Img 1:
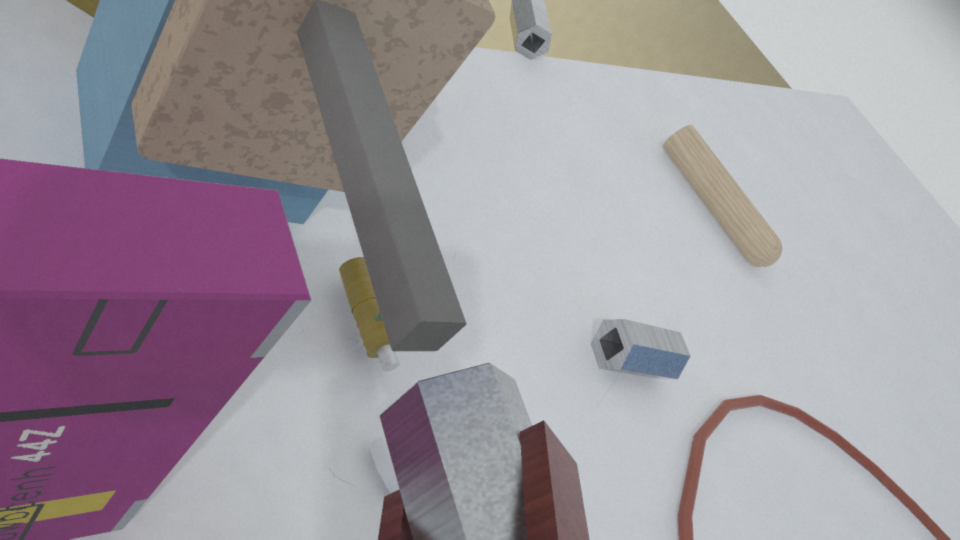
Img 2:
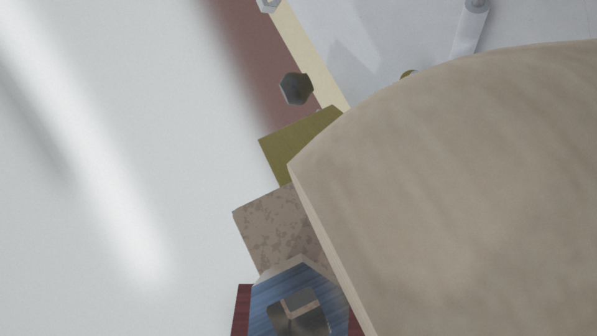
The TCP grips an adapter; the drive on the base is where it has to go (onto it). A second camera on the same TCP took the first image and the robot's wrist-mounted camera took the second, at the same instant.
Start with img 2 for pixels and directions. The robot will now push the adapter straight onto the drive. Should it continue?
Yes. It's lined up and straight, so guide it straight on.
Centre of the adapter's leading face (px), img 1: (448, 395)
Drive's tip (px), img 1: (429, 337)
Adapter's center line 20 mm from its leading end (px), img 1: (489, 522)
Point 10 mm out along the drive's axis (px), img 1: (447, 393)
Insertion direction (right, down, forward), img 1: [-0.32, -0.83, 0.46]
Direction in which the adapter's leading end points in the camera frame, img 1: [-0.32, -0.83, 0.46]
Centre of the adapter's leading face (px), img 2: (298, 295)
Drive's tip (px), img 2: (297, 290)
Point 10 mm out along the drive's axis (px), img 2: (297, 295)
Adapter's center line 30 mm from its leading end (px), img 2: (298, 315)
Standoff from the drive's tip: 10 mm
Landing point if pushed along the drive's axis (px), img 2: (297, 289)
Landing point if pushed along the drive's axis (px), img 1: (429, 337)
